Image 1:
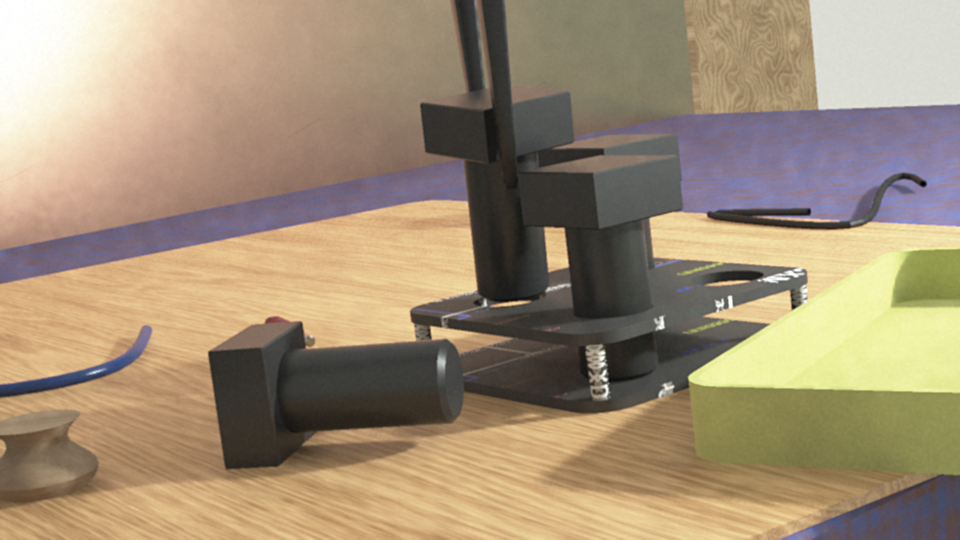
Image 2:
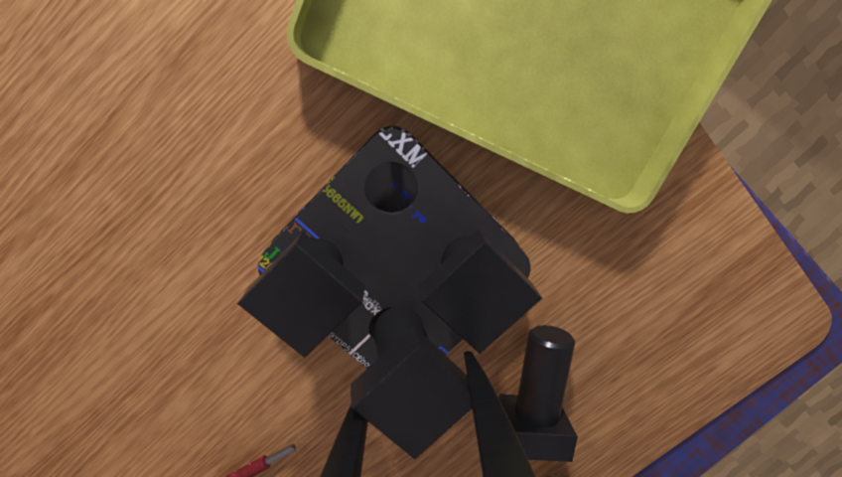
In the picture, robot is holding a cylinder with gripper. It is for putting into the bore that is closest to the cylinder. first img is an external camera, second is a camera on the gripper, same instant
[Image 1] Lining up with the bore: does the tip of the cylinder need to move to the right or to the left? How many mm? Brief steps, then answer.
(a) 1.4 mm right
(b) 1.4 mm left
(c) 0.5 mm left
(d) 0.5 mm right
Leading end at [513, 293], bore at [509, 298]
Gap along the axis ≈ 2.0 mm
Pushed straight in, it lands at [514, 299]
Its miss has a component of 4.7 px to the right
Scale that way ≈ 3.3 px/mm
Offset = 4.7 / 3.3 = 1.4 mm
So: b
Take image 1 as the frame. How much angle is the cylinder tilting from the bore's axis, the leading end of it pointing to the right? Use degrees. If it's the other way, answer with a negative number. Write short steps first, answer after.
Leading end at [513, 293]
30 mm back along its center line: [504, 196]
If it were straight, that would be at [502, 195]
The difference has a component of 1.7 px to the right
At about 3.35 px/mm, that's 1.7 / 3.35 = 0.5 mm
Its rear end leans asin(0.5 / 30) = 1° that way, so its leading end points to the left
So: -1
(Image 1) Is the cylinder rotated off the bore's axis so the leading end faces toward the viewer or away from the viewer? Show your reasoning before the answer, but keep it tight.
If it were straight, the cylinder would be seen about 80° from end-on
It's seen about 74° from end-on
Its rear end leans 80 - 74 = 6° toward the viewer, so its leading end points away from the viewer
So: away
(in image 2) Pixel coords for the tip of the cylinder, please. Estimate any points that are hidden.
[398, 327]
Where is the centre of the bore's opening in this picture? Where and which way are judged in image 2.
[393, 329]
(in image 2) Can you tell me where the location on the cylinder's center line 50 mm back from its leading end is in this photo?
[413, 388]
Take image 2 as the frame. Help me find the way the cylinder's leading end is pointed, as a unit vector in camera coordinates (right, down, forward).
[-0.15, -0.27, 0.95]
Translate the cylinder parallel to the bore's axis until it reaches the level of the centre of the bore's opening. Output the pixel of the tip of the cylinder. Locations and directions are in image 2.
[398, 325]
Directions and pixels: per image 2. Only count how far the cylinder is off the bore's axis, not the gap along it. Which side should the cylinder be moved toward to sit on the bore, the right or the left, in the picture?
left
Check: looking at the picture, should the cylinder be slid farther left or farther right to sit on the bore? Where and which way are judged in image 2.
Farther left
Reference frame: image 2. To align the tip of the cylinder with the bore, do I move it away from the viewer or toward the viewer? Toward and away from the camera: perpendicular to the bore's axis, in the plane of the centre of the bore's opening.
away
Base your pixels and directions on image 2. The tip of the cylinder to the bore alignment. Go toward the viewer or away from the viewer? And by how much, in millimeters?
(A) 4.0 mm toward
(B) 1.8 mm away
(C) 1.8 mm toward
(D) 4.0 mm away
B
